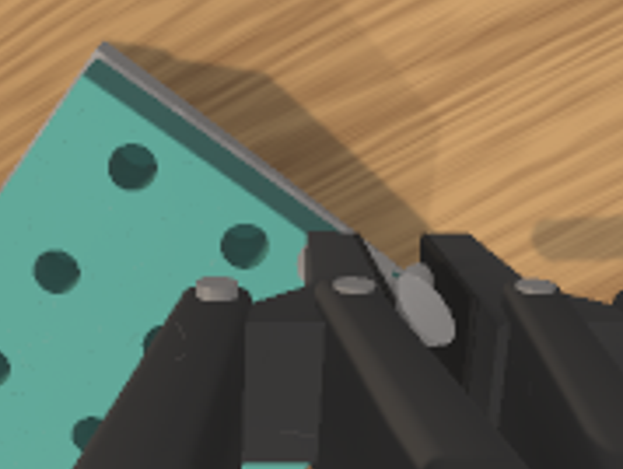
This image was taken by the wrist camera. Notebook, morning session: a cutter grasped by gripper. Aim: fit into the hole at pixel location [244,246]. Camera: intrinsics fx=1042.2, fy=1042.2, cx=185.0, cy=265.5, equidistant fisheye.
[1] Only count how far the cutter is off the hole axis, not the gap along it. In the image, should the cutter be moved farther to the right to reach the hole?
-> No
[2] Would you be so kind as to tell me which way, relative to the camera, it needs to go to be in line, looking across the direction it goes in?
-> Away from the camera
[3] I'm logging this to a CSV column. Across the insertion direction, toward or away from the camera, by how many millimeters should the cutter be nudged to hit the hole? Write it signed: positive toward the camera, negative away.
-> -3
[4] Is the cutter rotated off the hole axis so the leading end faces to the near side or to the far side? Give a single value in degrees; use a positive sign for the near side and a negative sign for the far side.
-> -16
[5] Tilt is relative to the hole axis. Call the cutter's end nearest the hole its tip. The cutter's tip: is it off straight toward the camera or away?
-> Away, by 16°.
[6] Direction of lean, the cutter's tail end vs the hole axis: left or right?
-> right
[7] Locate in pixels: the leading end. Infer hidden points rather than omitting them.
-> [321, 264]
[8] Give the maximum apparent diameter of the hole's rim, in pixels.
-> 49 px
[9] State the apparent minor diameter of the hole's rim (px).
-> 46 px
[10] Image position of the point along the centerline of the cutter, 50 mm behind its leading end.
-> [366, 283]
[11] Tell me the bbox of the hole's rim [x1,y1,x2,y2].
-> [220, 223, 269, 269]
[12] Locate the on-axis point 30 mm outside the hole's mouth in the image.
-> [244, 295]
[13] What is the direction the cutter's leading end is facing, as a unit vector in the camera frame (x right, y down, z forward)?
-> [-0.02, -0.06, 1.00]
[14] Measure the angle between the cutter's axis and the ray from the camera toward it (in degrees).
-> 9°
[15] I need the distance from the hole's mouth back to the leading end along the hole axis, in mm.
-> 25 mm
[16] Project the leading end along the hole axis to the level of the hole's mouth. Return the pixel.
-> [314, 226]
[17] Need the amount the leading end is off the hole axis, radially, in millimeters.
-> 17 mm
